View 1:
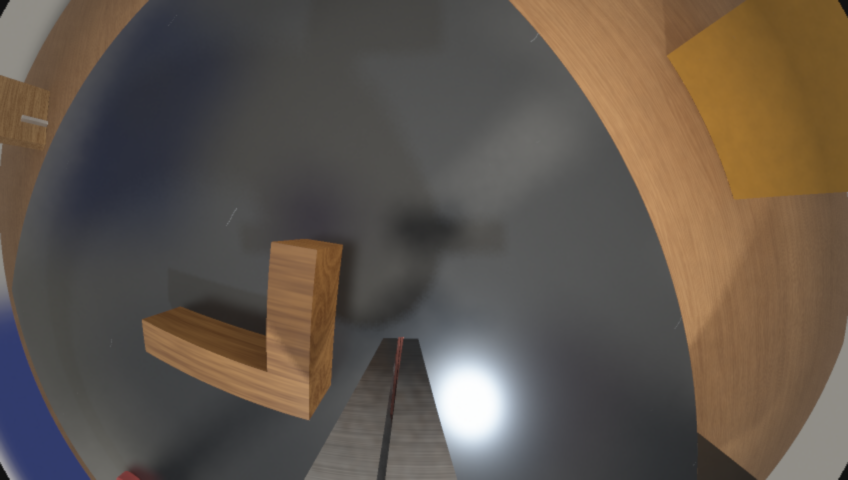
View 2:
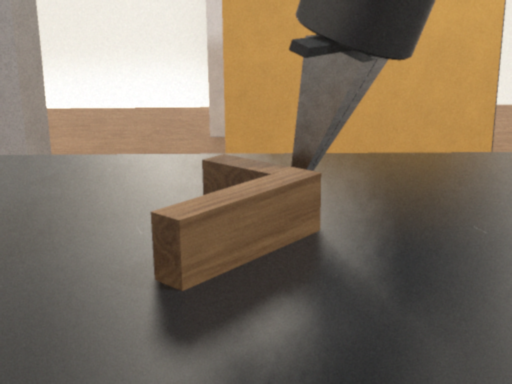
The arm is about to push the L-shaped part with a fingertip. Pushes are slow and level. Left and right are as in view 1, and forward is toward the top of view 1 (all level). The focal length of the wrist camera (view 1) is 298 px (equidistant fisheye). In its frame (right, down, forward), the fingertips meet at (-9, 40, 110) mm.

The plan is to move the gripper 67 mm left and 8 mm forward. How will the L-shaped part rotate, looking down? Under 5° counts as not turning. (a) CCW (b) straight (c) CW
a

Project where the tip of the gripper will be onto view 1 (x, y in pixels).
(247, 315)
